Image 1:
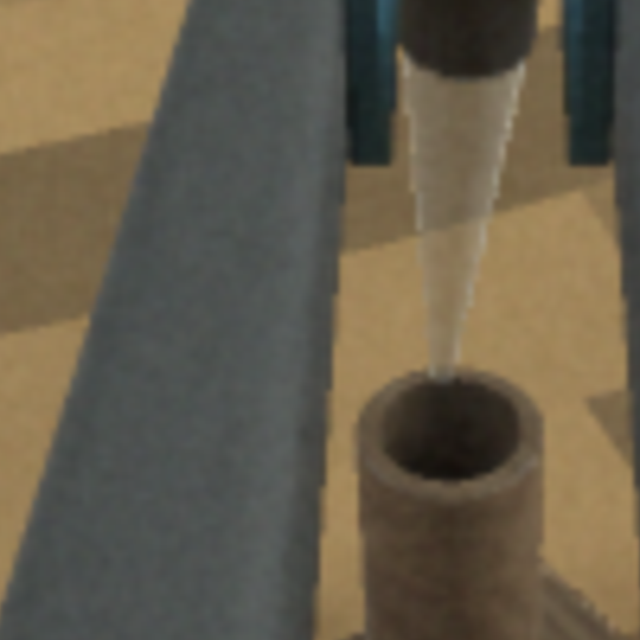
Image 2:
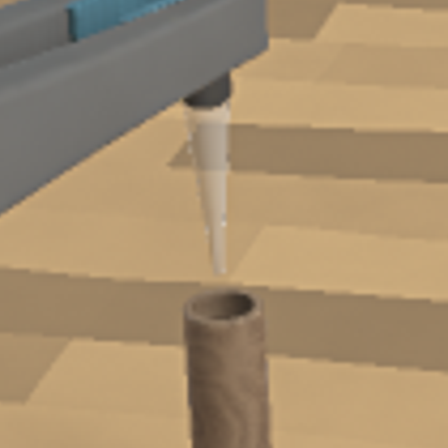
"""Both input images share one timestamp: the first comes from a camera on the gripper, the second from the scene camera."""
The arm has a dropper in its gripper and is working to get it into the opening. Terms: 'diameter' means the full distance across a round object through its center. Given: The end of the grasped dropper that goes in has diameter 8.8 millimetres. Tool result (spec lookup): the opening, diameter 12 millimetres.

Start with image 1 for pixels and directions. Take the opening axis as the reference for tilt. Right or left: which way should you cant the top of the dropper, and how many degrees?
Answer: Left, 3.1 degrees
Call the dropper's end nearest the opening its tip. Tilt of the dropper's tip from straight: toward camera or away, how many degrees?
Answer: Away, 4.8°
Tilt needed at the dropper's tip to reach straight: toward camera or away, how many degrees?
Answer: Toward, 4.8°
